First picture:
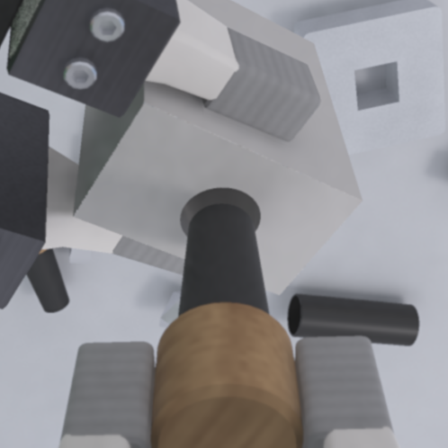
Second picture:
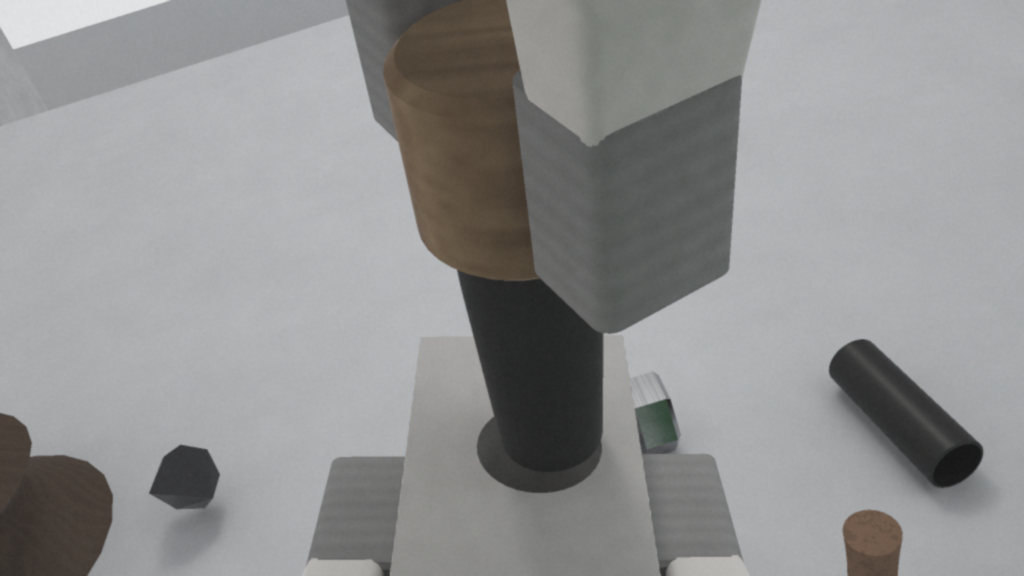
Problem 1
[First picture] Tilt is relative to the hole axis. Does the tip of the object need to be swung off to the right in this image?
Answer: No.
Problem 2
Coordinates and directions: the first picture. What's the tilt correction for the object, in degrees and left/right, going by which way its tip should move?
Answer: 2° left
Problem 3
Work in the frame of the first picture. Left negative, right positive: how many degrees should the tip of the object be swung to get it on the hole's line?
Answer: -2°
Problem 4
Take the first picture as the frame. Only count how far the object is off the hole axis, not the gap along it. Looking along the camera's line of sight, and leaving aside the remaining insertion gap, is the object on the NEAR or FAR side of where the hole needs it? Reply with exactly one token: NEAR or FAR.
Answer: FAR
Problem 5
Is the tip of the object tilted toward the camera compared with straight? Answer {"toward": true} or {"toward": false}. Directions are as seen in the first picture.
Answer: {"toward": false}
